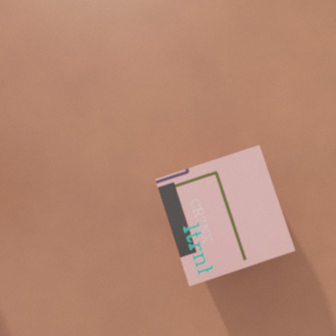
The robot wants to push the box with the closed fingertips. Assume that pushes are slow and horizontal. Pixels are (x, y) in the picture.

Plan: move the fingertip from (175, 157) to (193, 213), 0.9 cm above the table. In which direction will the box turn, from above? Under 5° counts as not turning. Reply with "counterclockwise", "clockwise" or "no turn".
counterclockwise
